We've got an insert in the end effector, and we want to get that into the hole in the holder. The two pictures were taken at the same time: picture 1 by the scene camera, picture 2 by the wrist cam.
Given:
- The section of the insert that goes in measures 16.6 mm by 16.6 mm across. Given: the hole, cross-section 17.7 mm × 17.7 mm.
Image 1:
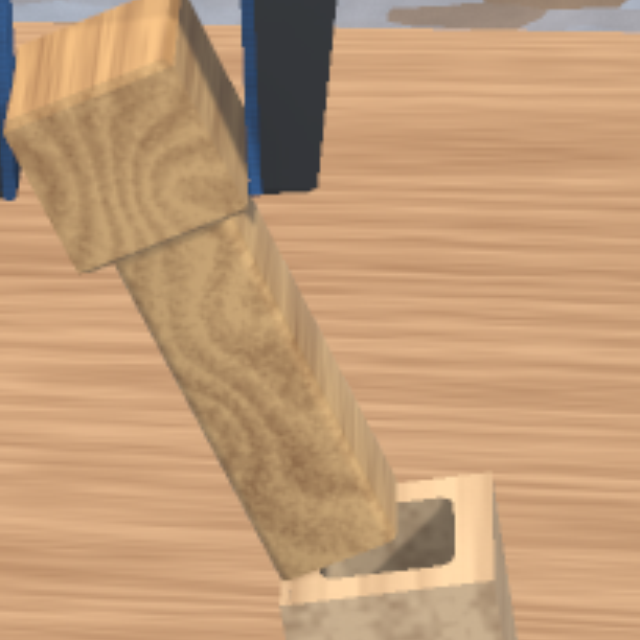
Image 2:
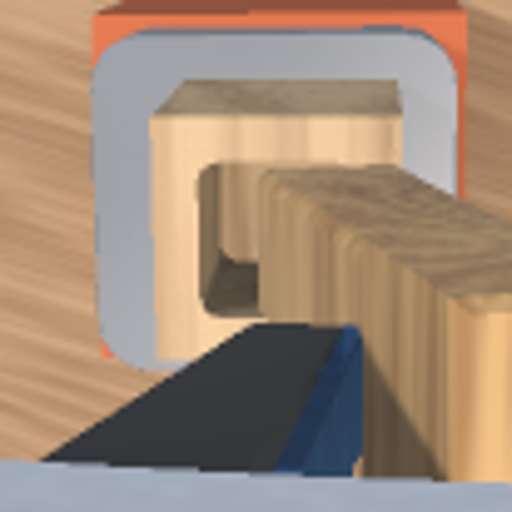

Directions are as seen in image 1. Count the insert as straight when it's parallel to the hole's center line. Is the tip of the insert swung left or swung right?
It's swung right.
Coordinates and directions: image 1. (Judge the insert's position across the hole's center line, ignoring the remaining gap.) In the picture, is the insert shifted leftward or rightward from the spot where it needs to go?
It's shifted leftward.
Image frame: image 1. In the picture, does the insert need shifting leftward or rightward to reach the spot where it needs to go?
It needs shifting rightward.
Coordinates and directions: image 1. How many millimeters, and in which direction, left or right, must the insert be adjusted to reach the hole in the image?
6.1 mm, right
